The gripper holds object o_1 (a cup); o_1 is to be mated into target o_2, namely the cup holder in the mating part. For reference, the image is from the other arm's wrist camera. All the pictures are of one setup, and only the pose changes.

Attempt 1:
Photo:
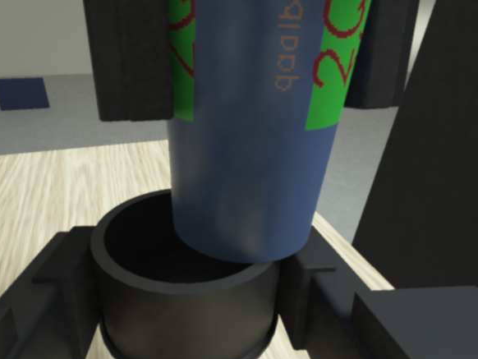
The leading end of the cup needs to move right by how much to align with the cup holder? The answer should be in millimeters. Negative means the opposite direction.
-12.7

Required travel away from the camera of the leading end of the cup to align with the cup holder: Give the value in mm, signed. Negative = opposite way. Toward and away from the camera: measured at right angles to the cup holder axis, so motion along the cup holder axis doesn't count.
-2.6
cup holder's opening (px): [189, 226]

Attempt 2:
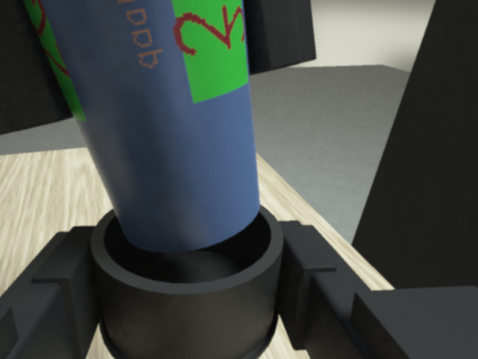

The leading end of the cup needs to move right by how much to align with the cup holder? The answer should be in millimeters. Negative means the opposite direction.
-0.7

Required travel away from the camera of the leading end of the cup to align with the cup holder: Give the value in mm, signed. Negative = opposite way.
-1.9
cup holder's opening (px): [189, 226]

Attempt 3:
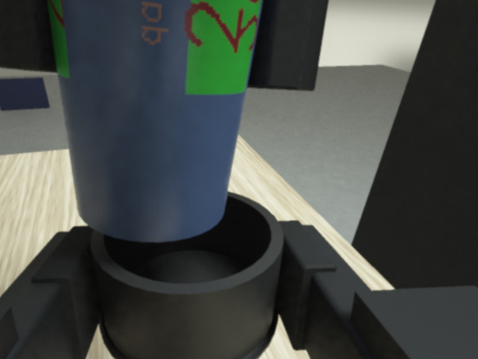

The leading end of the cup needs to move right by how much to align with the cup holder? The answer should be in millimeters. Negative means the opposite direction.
+8.1

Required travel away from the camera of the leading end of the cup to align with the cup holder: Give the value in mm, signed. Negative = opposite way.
-1.6
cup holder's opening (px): [189, 226]

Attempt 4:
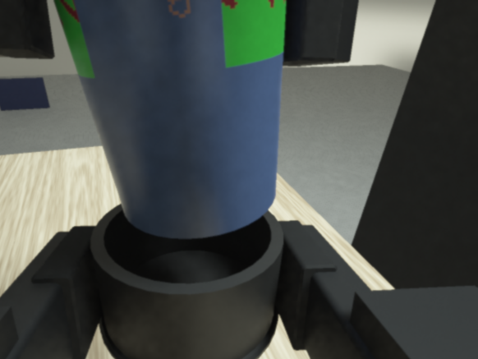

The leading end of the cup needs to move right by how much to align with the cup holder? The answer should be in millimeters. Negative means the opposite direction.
-2.5

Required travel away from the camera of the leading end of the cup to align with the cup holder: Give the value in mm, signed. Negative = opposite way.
+2.6
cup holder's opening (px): [189, 226]

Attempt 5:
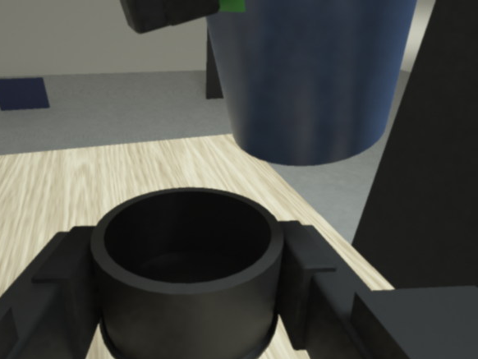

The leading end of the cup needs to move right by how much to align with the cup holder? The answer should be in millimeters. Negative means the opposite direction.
-25.3

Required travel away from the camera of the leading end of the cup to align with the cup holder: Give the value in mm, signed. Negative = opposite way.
-9.4
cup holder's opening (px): [189, 226]

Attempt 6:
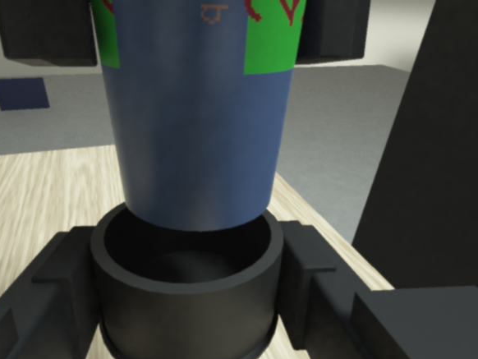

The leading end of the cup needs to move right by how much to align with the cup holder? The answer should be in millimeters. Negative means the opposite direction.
-2.3

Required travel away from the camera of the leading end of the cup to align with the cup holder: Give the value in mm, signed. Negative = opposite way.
-0.5
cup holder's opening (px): [189, 226]

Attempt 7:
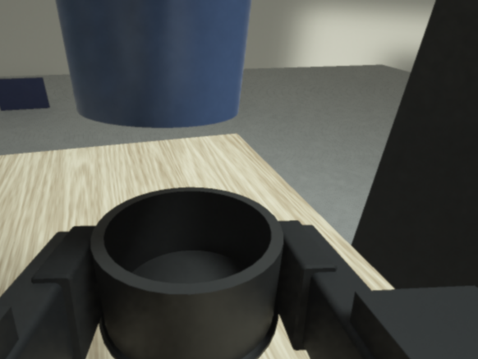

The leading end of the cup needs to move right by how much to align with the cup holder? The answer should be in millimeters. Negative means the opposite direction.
+5.4

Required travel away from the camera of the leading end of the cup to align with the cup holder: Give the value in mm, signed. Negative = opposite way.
-4.4
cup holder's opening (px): [189, 226]

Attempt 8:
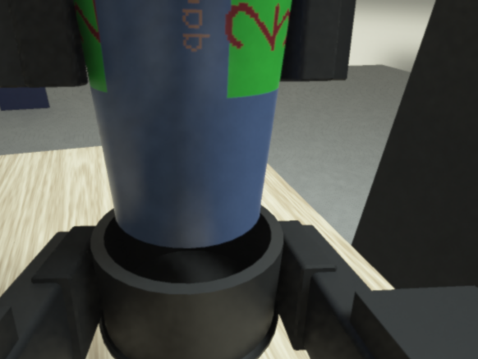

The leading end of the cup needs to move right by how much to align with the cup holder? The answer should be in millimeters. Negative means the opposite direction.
0.0

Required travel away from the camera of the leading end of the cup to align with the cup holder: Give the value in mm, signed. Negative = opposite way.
0.0
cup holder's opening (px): [189, 226]
